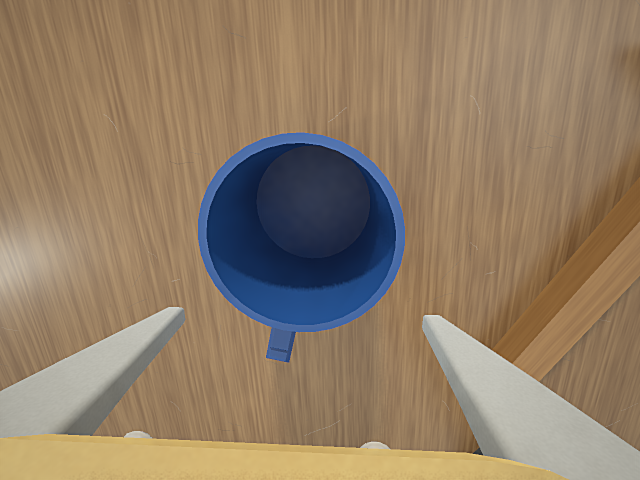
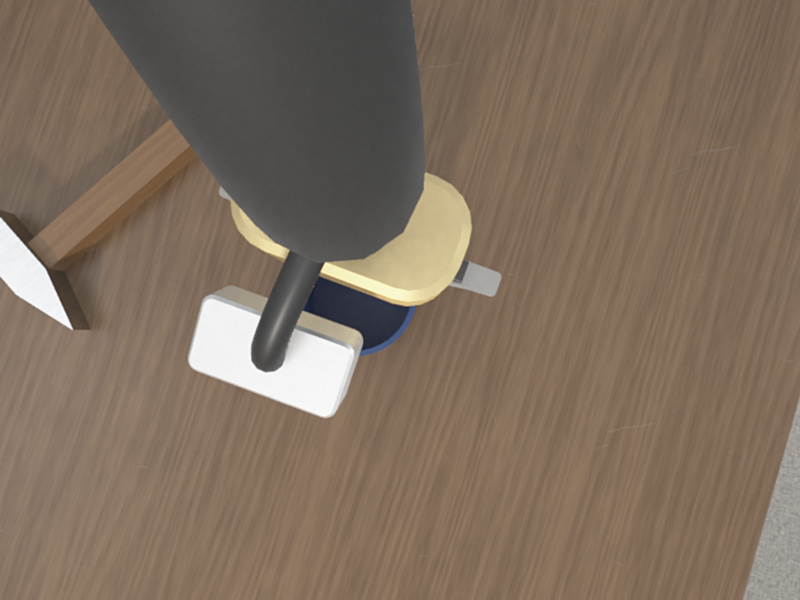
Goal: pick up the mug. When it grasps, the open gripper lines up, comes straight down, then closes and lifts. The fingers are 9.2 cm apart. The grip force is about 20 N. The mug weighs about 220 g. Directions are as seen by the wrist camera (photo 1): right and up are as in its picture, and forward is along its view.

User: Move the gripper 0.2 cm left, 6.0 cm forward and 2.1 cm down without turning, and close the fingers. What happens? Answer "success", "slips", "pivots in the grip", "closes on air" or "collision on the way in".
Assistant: success

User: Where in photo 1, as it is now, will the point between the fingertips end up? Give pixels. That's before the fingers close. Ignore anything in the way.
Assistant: (304, 328)

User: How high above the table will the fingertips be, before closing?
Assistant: 4.5 cm
